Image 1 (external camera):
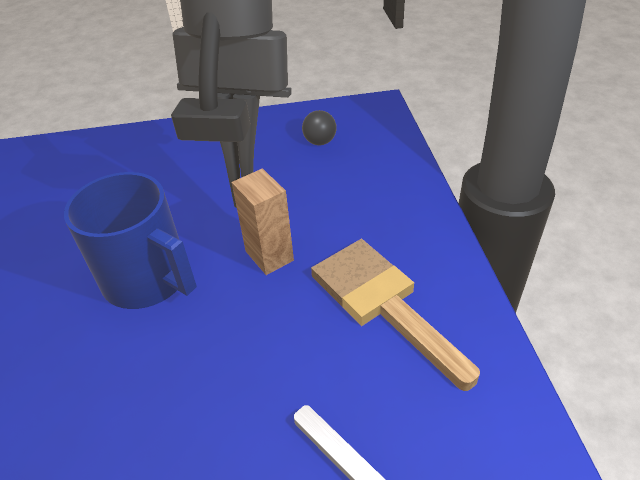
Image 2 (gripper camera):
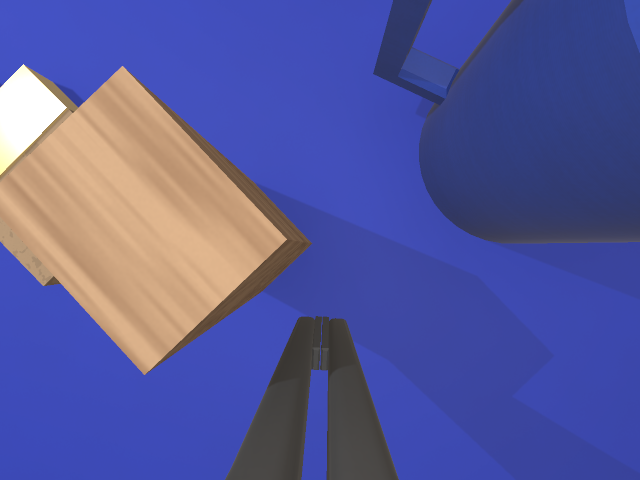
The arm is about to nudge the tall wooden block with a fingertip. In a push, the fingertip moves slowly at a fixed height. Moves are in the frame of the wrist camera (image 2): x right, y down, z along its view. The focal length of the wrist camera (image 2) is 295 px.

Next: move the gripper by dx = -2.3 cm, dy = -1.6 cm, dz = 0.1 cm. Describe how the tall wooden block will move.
It slides, and turns clockwise by about 15° (seen from above).

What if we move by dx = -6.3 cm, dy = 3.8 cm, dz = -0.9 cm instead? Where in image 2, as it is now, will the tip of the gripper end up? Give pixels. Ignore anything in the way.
(117, 455)

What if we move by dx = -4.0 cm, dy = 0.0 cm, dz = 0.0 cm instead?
(203, 325)

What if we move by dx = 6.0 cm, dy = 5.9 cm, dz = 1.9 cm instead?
(472, 458)

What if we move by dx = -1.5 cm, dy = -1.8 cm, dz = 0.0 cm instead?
(278, 272)
